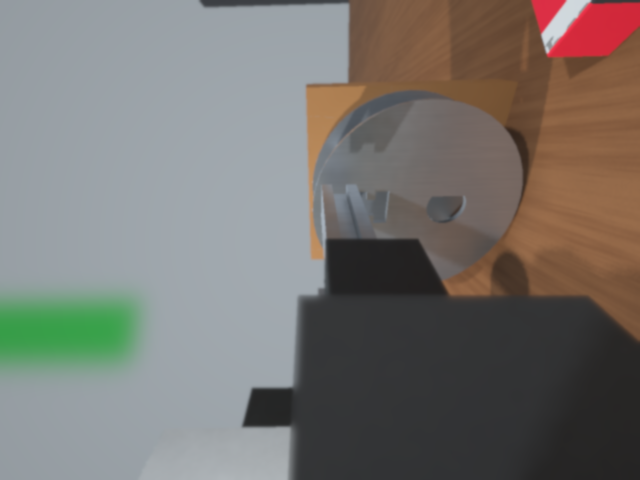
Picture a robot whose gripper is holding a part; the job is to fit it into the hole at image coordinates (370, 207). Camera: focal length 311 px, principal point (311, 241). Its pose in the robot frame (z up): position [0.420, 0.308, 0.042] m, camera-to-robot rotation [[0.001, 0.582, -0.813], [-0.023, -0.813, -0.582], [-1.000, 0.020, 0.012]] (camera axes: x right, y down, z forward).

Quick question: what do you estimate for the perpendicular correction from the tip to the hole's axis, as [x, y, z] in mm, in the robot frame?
[0.5, -8.5, -14.7]
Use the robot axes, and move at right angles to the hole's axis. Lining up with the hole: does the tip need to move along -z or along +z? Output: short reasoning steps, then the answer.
Move right ≈ 11.6 mm, along [-0.02, 0.29, -0.96]
Move to the far side ≈ 12.4 mm, along [0.06, -0.96, -0.29]
z: 11.6 × -0.96 + 12.4 × -0.29 = -14.7 mm
=> -z
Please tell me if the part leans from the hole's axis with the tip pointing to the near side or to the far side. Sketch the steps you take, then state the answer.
Tip at (338, 200)
20 mm back along its center line: (342, 222)
If it were straight, that would be at (342, 225)
The difference has a component of 2.7 px to the near side
At about 2.65 px/mm, that's 2.7 / 2.65 = 1.0 mm
Its back end leans asin(1.0 / 20) = 3° that way, so its tip points to the far side
=> far side
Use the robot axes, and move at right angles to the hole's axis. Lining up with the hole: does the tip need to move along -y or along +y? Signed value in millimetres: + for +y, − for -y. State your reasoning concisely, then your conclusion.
Move right ≈ 11.6 mm, along [-0.02, 0.29, -0.96]
Move to the far side ≈ 12.4 mm, along [0.06, -0.96, -0.29]
y: 11.6 × 0.29 + 12.4 × -0.96 = -8.5 mm
=> -8.5
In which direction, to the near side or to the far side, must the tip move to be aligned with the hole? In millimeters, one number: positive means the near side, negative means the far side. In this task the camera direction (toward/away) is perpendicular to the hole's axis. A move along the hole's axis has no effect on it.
-12.4
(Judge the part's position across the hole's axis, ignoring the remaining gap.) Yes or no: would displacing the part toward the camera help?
No
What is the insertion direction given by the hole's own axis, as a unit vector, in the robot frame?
[-1.00, -0.06, 0.00]
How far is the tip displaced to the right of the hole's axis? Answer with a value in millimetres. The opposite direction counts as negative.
-11.6
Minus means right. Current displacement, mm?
11.6 mm
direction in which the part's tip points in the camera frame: [0.00, -0.48, 0.88]
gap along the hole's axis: 10.4 mm
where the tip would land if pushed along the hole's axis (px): (336, 189)
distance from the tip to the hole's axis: 17.0 mm
